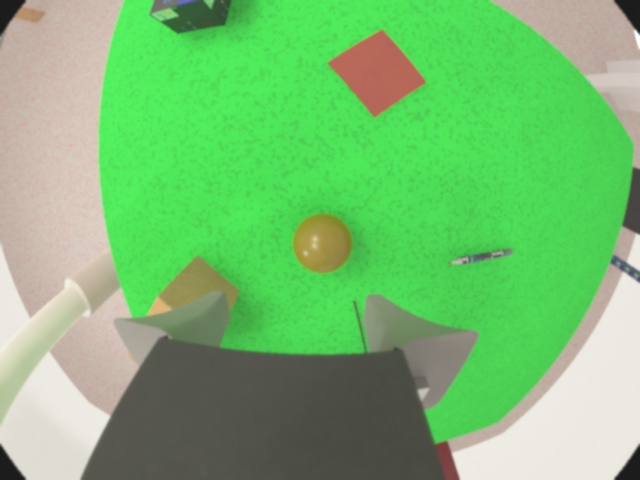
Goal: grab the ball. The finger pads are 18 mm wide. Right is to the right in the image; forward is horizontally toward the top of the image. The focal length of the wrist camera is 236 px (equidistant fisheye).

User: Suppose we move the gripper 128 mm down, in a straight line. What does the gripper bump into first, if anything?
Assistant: The ball
